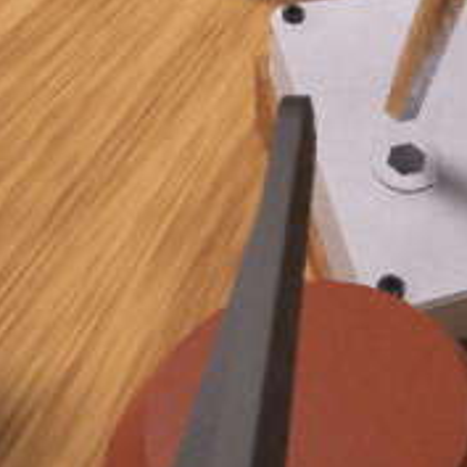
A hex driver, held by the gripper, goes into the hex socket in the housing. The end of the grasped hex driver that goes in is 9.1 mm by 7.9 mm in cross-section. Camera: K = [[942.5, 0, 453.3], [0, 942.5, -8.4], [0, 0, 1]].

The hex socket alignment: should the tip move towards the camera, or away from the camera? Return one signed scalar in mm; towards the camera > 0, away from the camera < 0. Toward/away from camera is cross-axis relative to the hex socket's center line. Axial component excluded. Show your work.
Tip at (400, 109), hex socket at (406, 159)
Gap along the axis ≈ 12.9 mm
Pushed straight in, it lands at (393, 143)
Its miss has a component of 12.7 px away from the camera
Scale that way ≈ 3.43 px/mm
Offset = 12.7 / 3.43 = 3.7 mm
Final answer: 3.7

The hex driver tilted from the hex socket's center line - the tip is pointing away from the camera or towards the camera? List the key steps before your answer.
If it were straight, the hex driver would be seen about 39° from end-on
It's seen about 43° from end-on
Its rear end leans 43 - 39 = 4° away from the camera, so its tip points towards the camera
Final answer: Towards

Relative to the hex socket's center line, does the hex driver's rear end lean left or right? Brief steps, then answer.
Tip at (400, 109)
30 mm back along its center line: (436, 17)
If it were straight, that would be at (419, 18)
The difference has a component of 16.0 px right
At about 4.81 px/mm, that's 16.0 / 4.81 = 3.3 mm
Its rear end leans asin(3.3 / 30) = 6° that way, so its tip points left
Final answer: Right
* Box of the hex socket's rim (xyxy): [387, 143, 425, 175]
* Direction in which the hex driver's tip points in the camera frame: [-0.28, 0.72, 0.63]
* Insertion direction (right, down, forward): [-0.17, 0.71, 0.68]
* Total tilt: 7°
